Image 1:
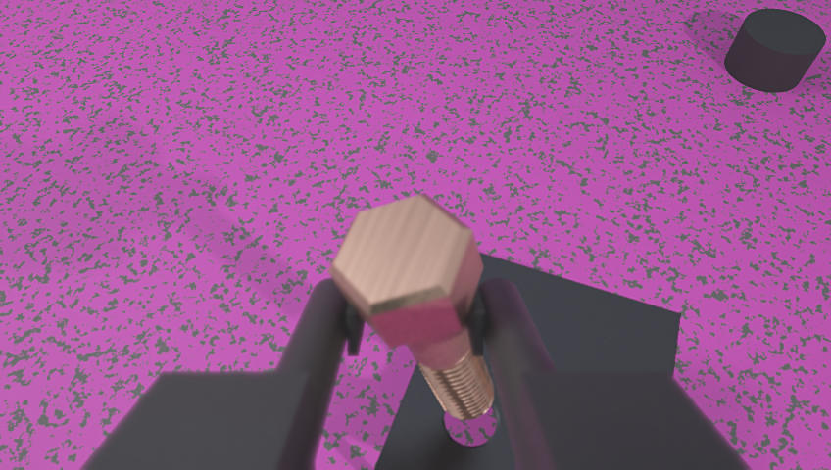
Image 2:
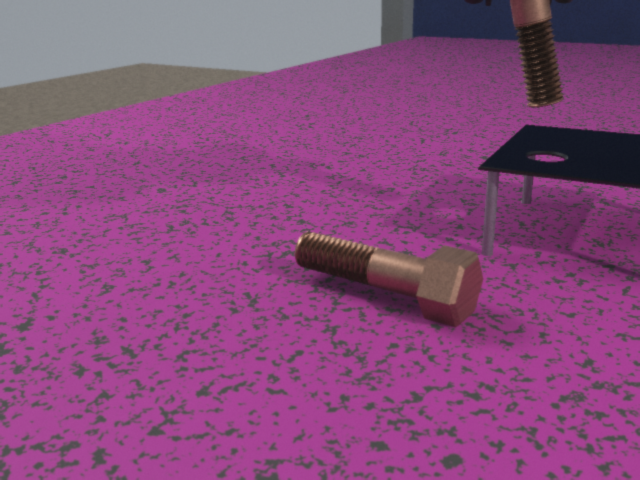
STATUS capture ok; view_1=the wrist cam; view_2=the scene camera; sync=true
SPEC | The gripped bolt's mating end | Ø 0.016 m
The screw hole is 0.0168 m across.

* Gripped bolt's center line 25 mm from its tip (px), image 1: x=450, y=357
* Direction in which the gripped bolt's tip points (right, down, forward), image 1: [0.25, 0.58, 0.77]
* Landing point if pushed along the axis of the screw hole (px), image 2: x=540, y=156
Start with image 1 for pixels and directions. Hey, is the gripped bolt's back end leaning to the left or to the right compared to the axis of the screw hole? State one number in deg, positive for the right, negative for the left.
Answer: -14
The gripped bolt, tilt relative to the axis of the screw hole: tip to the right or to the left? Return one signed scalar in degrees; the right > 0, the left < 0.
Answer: 14
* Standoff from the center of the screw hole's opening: 24.3 mm
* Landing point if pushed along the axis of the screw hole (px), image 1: x=461, y=421
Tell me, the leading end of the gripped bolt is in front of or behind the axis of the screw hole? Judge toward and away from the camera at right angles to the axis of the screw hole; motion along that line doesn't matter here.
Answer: In front
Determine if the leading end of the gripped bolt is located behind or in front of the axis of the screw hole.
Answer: In front
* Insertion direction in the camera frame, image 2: [0.01, 0.93, 0.36]
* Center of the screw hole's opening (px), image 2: x=546, y=156
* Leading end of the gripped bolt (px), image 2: x=545, y=102
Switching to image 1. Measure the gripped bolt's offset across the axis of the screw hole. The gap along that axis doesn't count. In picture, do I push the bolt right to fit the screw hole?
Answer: Yes
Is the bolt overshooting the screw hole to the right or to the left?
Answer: left
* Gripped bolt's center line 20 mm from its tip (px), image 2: x=538, y=57
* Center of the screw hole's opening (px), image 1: x=470, y=418
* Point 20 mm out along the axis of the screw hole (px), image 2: x=550, y=112
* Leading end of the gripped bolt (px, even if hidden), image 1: x=467, y=394
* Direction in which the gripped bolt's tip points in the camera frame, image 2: [0.25, 0.92, 0.31]
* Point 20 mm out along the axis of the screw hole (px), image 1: x=475, y=396
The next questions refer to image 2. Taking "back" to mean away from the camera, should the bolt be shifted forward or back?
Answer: back
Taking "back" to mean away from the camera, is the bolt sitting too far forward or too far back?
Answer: too far forward
